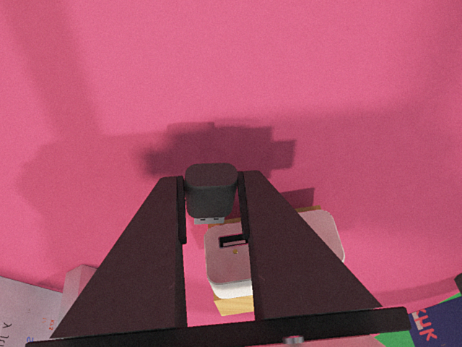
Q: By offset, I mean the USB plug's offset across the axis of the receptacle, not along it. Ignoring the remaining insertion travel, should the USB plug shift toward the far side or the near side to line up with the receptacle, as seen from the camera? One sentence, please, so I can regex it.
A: It should shift toward the near side.

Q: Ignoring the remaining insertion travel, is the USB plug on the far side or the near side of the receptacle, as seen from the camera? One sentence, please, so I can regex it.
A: It is on the far side.

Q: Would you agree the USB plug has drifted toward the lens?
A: No

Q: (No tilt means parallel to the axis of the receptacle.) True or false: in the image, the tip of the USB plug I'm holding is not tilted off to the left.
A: False

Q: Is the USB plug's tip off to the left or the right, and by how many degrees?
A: The left, 8.1°

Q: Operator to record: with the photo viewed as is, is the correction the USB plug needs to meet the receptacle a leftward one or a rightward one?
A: Rightward

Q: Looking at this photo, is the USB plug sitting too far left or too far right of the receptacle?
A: It's sitting too far left.

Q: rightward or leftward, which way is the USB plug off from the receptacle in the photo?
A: leftward

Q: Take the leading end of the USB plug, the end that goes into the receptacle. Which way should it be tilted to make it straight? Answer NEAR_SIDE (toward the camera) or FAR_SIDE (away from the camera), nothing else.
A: NEAR_SIDE
